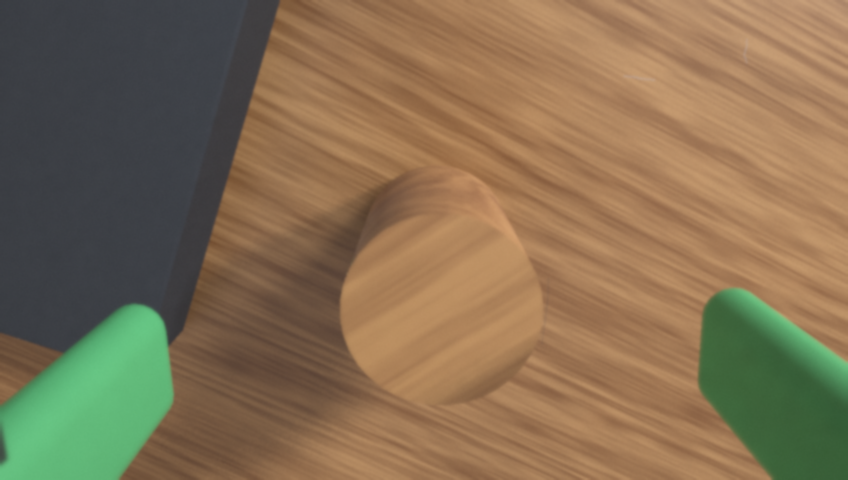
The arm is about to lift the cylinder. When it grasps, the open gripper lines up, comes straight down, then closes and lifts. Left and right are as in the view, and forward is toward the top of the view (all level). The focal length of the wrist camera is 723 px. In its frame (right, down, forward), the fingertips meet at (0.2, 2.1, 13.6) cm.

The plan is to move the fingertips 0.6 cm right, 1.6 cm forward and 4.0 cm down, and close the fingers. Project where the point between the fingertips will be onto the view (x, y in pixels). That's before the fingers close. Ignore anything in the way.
(457, 224)

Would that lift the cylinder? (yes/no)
yes
